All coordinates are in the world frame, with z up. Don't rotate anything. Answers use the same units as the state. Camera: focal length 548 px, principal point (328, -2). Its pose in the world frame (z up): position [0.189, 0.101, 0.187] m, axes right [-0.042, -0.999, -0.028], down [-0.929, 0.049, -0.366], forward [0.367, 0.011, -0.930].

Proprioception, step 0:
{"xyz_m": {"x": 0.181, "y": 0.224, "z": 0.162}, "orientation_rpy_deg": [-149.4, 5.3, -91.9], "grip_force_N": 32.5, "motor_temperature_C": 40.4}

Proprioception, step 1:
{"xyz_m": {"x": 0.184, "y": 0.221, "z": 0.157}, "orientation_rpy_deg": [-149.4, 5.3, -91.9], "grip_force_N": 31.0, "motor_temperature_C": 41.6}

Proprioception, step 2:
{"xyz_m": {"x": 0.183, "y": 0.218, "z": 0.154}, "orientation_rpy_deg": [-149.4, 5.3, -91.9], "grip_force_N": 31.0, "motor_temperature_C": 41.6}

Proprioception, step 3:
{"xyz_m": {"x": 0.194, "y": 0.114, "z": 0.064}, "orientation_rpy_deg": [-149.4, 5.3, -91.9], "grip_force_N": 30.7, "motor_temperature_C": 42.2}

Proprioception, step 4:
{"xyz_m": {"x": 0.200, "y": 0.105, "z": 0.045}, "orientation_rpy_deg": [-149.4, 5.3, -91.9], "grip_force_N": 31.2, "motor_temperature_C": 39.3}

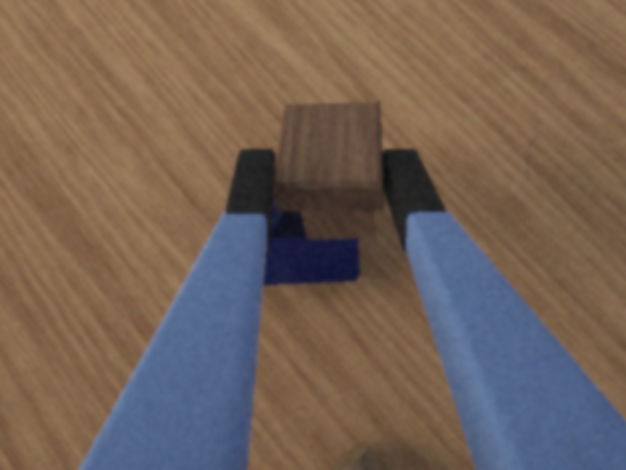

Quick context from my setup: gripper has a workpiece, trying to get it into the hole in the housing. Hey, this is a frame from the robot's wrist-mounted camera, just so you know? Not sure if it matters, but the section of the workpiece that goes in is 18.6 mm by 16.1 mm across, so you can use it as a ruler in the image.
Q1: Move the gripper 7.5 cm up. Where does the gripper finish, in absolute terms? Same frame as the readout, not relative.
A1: {"x": 0.200, "y": 0.105, "z": 0.120}
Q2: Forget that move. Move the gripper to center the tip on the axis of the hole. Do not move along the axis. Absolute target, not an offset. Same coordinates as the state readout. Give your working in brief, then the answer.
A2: Now at {"x": 0.200, "y": 0.105, "z": 0.045}
Move by {"x": 0.001, "y": 0.012, "z": 0.000}
x: 0.200 + 0.001 = 0.201
y: 0.105 + 0.012 = 0.117
z: 0.045 + 0.000 = 0.045
=> {"x": 0.201, "y": 0.117, "z": 0.045}
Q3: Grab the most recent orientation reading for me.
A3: [-149.4, 5.3, -91.9]
